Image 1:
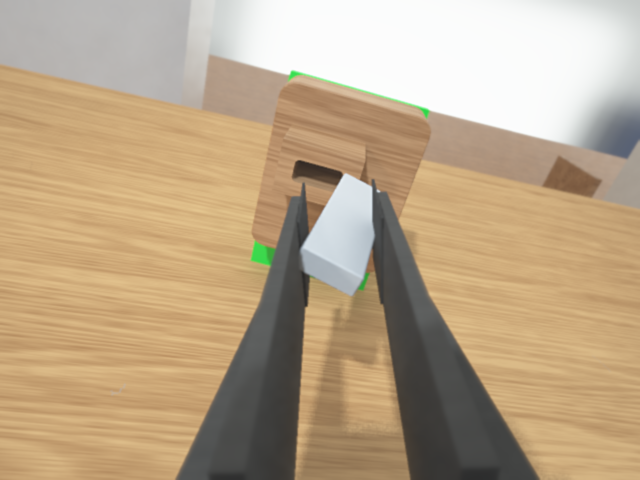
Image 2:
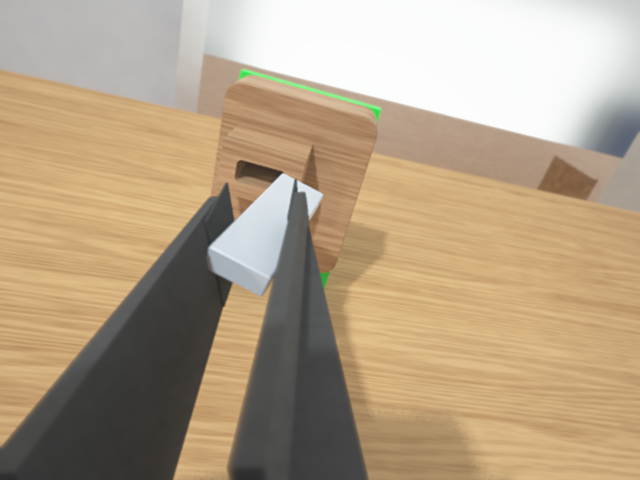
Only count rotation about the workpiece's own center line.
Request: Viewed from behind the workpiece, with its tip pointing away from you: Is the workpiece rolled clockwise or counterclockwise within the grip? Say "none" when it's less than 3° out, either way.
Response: Clockwise
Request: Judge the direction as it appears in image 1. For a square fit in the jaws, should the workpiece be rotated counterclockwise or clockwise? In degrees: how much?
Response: Counterclockwise, 28.3°
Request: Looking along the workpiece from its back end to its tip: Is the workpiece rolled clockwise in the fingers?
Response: Yes
